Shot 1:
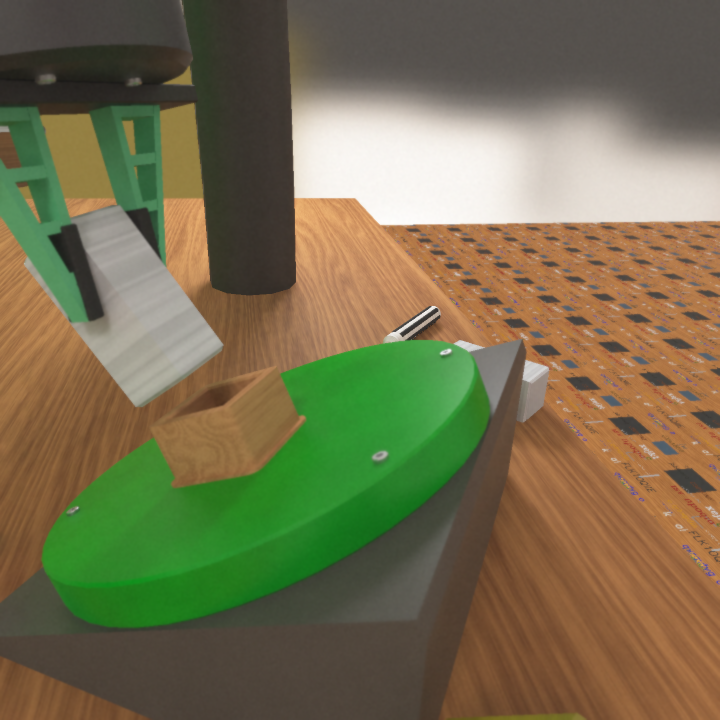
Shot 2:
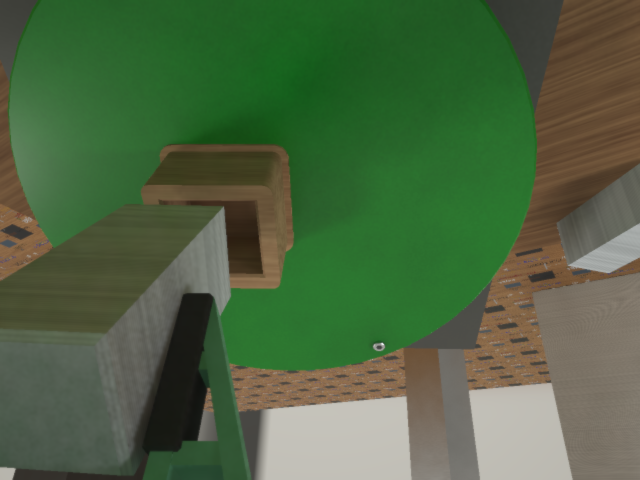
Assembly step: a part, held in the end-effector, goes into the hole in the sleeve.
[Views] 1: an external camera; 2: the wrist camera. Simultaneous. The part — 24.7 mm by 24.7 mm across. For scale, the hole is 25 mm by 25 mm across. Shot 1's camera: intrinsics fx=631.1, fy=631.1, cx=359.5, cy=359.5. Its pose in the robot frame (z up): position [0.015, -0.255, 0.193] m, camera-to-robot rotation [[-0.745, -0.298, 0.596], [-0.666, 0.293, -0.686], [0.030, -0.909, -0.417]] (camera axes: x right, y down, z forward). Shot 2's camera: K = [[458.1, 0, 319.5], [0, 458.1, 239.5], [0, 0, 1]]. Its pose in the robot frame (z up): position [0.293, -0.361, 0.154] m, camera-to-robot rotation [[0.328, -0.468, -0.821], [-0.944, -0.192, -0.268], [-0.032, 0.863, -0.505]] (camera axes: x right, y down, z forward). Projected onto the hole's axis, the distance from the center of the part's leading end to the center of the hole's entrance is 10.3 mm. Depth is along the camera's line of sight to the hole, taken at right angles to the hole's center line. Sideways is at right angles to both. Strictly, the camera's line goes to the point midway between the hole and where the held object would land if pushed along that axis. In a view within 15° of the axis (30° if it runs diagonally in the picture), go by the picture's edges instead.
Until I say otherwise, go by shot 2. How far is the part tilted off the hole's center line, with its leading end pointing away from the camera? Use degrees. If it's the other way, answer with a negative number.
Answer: 11.3
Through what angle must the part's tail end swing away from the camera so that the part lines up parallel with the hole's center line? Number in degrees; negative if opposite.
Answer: 11.3
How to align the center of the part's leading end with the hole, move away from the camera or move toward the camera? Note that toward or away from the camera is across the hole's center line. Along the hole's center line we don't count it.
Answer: away
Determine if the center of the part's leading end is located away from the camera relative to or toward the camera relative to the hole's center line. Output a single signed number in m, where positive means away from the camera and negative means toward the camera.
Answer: -0.0012
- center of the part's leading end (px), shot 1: x=182, y=378
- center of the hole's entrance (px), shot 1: x=214, y=395
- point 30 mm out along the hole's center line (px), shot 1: x=176, y=315
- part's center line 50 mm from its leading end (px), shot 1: x=87, y=253
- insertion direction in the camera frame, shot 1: [0.36, 0.90, 0.25]
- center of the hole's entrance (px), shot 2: x=214, y=240
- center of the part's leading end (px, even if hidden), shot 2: x=181, y=249
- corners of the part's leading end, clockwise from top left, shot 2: x=133, y=207, x=220, y=209, x=227, y=289, x=145, y=286
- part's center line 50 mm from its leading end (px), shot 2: x=67, y=371
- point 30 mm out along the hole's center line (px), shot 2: x=184, y=316
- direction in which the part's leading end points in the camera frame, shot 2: [0.08, -0.36, 0.93]
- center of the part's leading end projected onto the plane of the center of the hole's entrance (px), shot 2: x=192, y=227
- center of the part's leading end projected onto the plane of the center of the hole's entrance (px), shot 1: x=196, y=405
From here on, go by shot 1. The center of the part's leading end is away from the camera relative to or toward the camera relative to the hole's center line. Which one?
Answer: toward
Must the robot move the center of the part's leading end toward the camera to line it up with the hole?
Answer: no
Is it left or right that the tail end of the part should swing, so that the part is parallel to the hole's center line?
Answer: right
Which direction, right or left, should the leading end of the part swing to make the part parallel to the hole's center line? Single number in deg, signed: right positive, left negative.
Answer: -11.2
